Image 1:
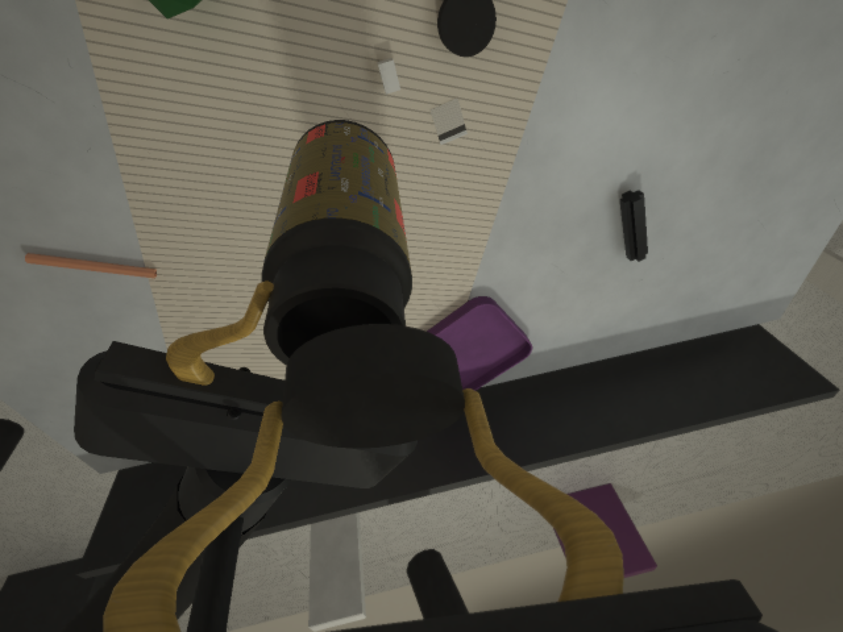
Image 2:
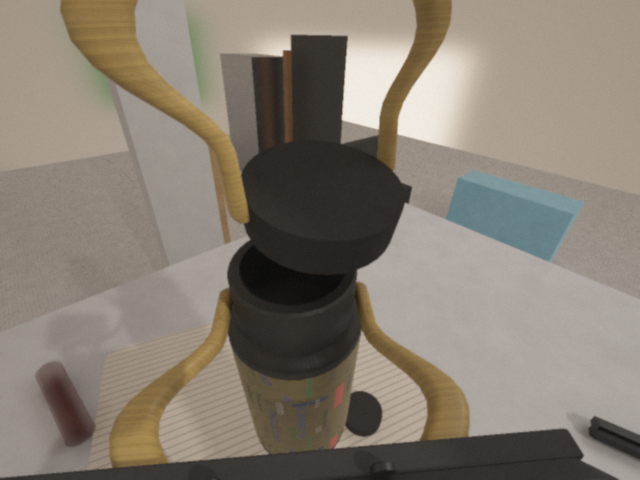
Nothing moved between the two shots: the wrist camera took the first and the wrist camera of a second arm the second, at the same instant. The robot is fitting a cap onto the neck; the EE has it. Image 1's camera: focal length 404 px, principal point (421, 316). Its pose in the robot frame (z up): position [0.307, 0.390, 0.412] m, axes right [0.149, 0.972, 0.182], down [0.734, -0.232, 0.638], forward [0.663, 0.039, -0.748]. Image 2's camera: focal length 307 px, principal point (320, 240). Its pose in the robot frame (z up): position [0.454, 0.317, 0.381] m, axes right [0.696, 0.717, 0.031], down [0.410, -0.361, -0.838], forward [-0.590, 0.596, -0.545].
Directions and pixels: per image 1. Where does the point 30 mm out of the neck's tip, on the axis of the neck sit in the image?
(333, 425)
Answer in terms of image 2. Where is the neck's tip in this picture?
(293, 263)
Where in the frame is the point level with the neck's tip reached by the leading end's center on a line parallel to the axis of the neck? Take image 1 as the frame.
(372, 334)
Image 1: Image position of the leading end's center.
(373, 372)
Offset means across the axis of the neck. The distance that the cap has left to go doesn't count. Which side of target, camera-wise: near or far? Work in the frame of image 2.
Far.
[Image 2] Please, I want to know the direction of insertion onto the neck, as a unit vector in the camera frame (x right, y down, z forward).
[-0.02, 0.78, 0.63]
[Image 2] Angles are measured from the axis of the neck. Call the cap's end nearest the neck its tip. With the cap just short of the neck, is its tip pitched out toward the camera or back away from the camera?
Back away from the camera
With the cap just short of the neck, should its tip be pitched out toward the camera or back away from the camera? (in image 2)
Out toward the camera
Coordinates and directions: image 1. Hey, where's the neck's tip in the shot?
(337, 339)
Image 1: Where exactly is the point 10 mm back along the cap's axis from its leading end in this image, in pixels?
(375, 405)
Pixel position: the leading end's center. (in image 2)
(319, 216)
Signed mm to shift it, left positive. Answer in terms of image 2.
9 mm
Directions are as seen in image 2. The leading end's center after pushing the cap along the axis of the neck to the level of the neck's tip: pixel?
(318, 250)
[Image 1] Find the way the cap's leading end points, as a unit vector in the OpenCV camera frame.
[-0.11, -0.80, 0.59]
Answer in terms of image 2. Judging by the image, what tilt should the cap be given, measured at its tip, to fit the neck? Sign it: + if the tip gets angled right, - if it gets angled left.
5°
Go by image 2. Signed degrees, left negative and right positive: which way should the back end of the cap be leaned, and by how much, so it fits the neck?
-5°
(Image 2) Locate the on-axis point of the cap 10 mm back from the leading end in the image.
(322, 191)
